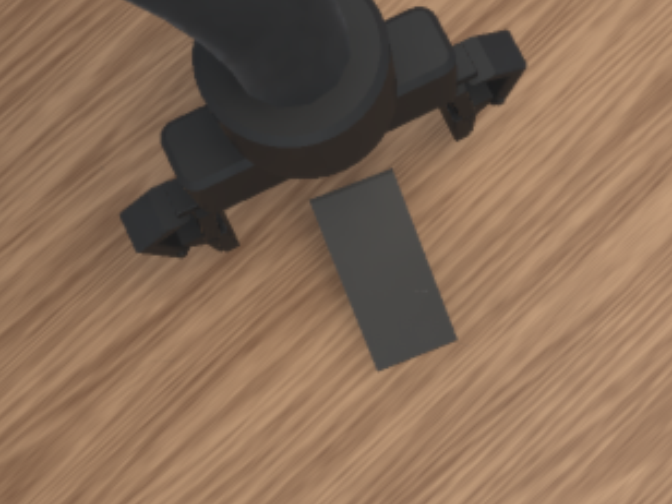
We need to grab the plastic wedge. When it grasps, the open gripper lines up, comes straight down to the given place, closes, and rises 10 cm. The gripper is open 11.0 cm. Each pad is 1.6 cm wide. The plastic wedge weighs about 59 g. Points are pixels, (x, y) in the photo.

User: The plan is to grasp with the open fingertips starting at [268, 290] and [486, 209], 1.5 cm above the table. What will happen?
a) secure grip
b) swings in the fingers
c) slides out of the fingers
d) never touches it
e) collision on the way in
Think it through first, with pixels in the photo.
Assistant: Way in: clear.
The fingers overlap it by 1.3 cm from their tips.
Width at the pads: 4.0 cm
Once gripped, the pads press on it head-on.
Weight: about 59 g
Center of mass: [377, 252], 0.1 cm horizontally from the middle of where it's gripped
The pads can hold that.
Answer: a
